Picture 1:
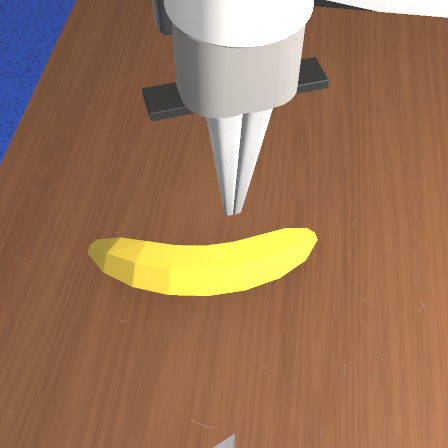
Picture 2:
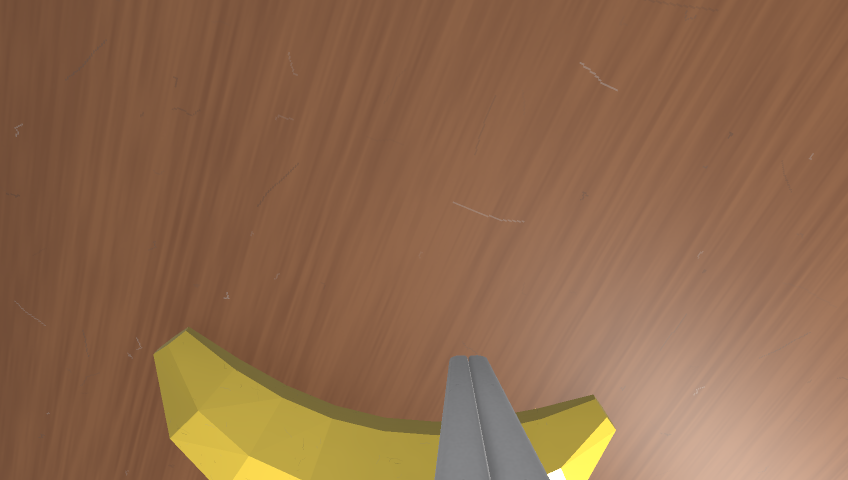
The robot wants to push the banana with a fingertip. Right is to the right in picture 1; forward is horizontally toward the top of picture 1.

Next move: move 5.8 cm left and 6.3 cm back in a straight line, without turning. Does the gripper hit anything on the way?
Yes.
